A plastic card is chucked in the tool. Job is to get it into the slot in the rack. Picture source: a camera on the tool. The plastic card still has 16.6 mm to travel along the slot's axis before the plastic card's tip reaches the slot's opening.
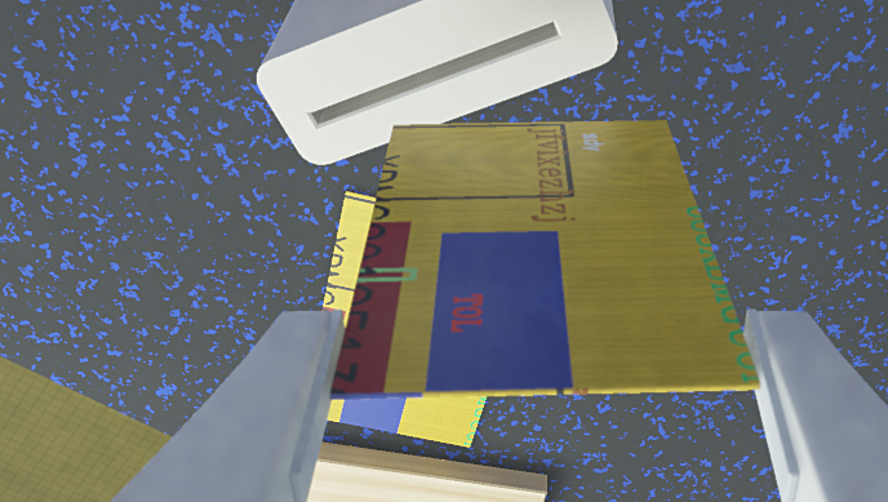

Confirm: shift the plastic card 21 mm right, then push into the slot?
Not yet. That move goes the wrong way. Tilt the plastic card's back end 5.9° farther from the camera, pivoting on its tip. Roll it 21.9° counterclockwise, as seen from its back end. Move the plastic card 21 mm left. Then slide it straight in.
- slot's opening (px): [431, 75]
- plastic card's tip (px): [530, 124]
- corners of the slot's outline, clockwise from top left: [310, 114], [553, 22], [559, 36], [317, 126]
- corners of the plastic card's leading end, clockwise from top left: [400, 123], [659, 119], [658, 124], [400, 128]
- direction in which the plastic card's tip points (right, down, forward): [-0.04, -0.47, 0.88]
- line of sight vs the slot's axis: 26.7°
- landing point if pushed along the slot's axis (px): [531, 86]
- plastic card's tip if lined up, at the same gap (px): [424, 113]
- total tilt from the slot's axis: 6.1°
